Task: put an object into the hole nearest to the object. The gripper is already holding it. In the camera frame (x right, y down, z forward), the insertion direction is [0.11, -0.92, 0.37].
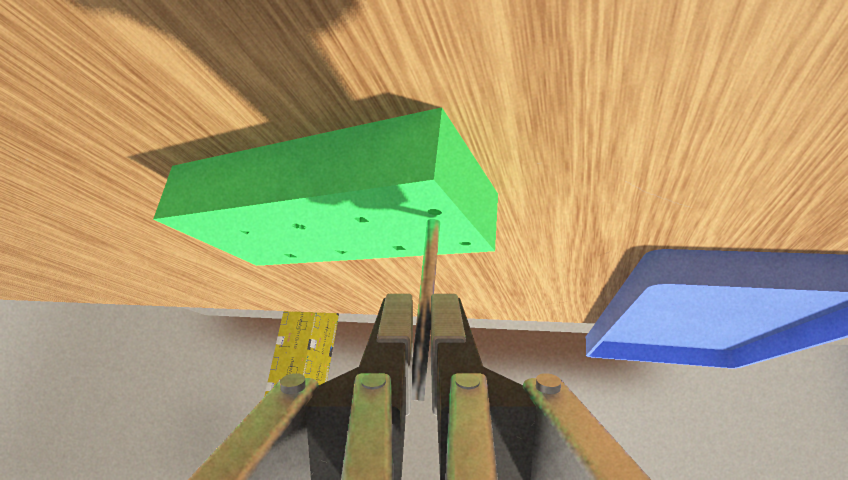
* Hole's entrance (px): [434, 212]
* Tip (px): [433, 221]
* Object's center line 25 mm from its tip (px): [426, 297]
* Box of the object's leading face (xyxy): [426, 218, 440, 224]
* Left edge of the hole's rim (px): [427, 211]
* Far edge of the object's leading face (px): [433, 224]
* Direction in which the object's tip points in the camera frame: [0.10, -0.92, 0.38]
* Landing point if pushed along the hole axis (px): [434, 216]
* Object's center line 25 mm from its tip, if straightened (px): [425, 297]

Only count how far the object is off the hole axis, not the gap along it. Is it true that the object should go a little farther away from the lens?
No

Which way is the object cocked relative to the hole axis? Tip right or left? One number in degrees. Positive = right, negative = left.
-1
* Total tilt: 1 degree
